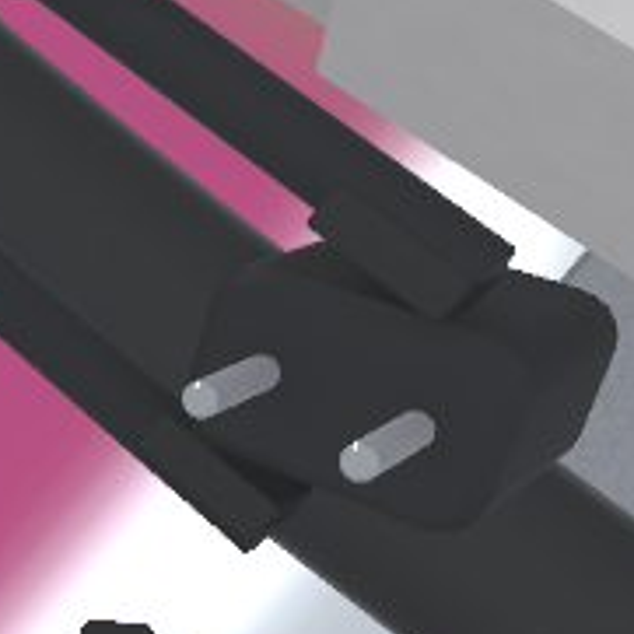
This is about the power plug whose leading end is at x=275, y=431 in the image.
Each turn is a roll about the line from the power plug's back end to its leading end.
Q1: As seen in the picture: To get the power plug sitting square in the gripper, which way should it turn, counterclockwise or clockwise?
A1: Clockwise

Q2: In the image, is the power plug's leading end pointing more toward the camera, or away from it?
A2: Toward

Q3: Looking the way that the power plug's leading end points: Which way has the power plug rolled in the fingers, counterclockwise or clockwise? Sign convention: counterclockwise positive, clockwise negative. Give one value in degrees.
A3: -20
